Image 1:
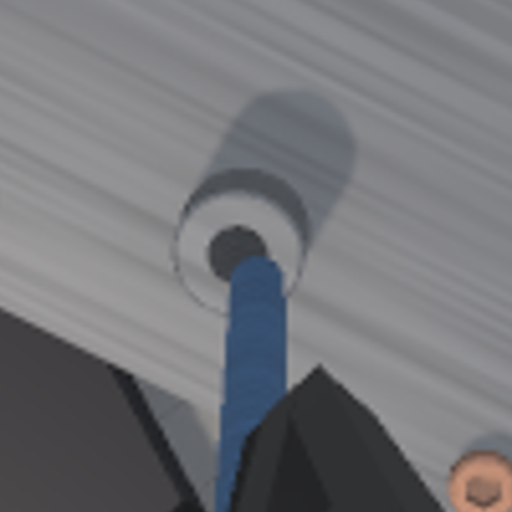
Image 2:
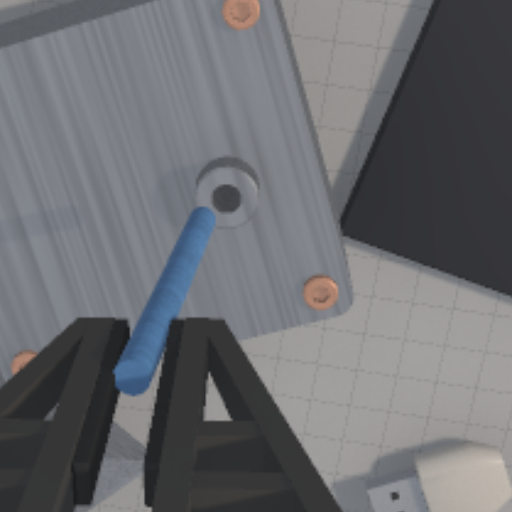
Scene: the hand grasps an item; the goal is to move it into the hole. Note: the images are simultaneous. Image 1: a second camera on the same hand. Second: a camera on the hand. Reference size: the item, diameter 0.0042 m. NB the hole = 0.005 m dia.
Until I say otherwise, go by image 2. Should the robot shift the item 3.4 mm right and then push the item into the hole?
Not yet. Swing the item's tail end 5° right, pivoting on its tip. Then make that move, and push it straight in.
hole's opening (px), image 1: [237, 255]
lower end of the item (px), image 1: [257, 282]
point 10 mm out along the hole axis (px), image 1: [226, 295]
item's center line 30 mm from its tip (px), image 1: [253, 415]
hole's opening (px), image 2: [226, 198]
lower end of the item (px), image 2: [202, 219]
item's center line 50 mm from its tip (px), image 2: [149, 337]
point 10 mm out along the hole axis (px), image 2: [224, 217]
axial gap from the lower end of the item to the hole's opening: 13.0 mm
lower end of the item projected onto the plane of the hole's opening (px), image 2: [206, 195]
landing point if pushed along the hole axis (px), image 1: [271, 231]
